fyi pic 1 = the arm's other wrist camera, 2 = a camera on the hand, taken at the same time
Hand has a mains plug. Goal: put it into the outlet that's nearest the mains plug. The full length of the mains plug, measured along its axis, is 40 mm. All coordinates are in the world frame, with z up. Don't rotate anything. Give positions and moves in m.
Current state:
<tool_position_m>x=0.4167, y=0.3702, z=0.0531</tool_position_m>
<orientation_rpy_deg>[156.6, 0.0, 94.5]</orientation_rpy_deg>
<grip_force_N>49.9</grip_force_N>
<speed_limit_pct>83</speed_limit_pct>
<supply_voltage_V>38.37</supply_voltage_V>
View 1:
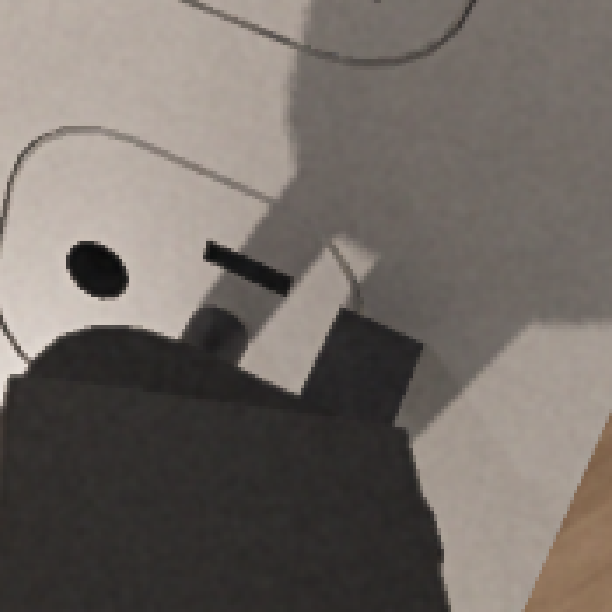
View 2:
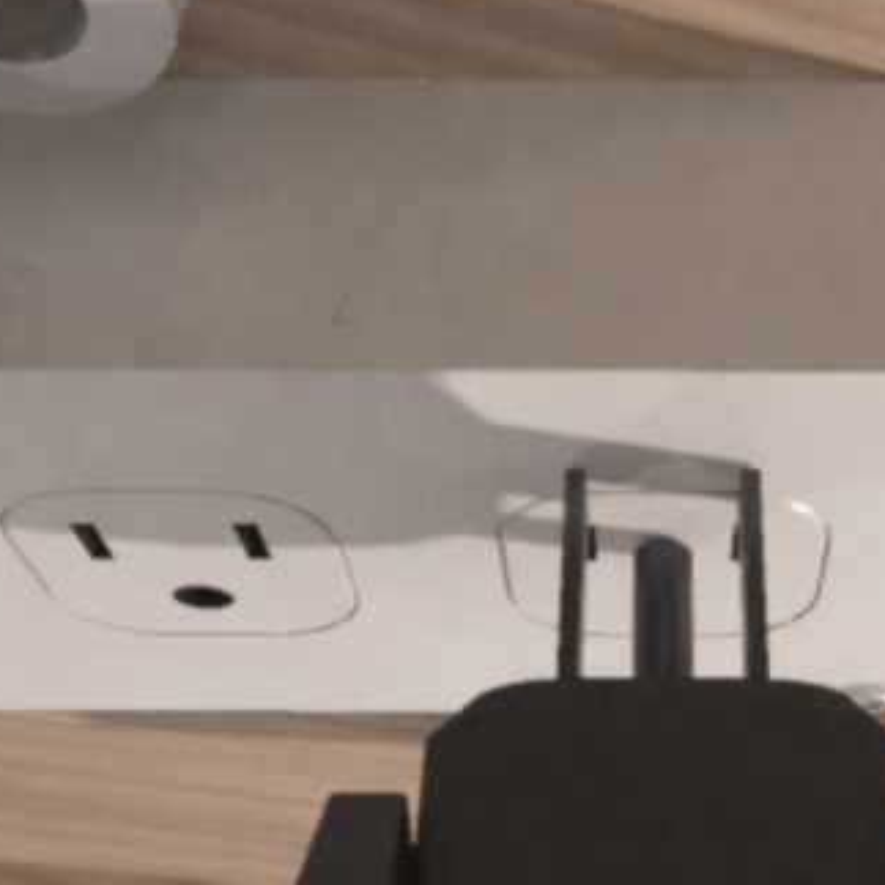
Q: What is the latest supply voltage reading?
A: 38.37 V
